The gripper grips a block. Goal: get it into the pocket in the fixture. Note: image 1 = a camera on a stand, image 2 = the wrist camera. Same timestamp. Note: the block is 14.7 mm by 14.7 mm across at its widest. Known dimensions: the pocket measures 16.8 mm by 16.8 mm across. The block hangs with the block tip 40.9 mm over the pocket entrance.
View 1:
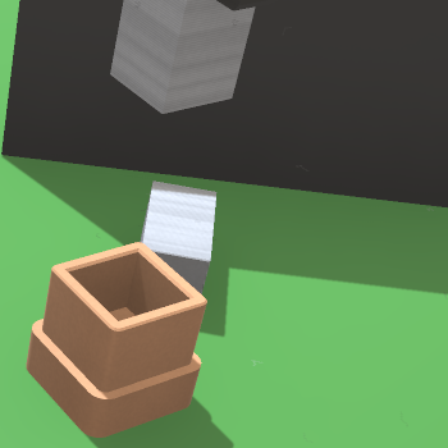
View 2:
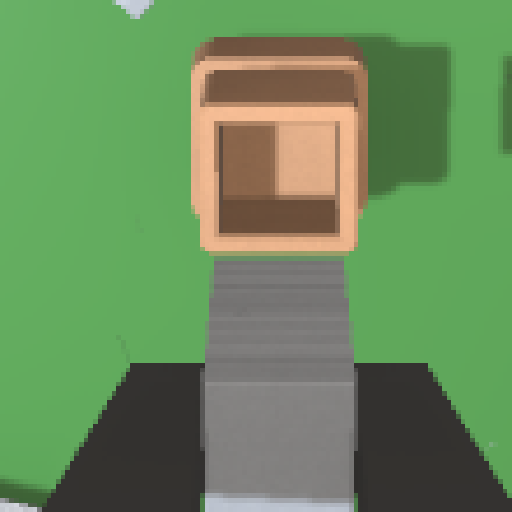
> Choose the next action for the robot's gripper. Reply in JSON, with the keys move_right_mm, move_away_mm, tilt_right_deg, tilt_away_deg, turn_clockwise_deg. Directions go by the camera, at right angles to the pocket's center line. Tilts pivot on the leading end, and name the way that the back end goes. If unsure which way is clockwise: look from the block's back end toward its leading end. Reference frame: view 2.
{"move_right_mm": 0.0, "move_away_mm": -0.1, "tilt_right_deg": 0, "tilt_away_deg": 0, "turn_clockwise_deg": 0}
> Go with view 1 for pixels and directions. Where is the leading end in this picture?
(170,87)
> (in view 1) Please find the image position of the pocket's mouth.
(129,283)
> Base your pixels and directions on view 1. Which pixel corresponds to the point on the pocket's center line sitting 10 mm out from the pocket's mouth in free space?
(138,239)
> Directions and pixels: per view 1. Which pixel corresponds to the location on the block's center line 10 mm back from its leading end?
(182,31)
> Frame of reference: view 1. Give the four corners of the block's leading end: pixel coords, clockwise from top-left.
(109,75), (178,61), (231,99), (161,115)
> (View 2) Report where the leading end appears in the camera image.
(279,315)
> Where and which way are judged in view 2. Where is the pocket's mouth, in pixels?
(279,180)
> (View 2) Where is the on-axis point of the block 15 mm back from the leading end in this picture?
(279,380)
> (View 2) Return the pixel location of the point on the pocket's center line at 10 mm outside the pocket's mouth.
(279,208)
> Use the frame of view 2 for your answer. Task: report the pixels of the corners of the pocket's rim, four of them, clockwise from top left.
(218,123), (339,123), (338,236), (219,236)
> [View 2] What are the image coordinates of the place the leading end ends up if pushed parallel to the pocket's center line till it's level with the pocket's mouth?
(279,181)
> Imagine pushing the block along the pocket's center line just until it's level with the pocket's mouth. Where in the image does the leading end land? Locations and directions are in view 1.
(128,283)
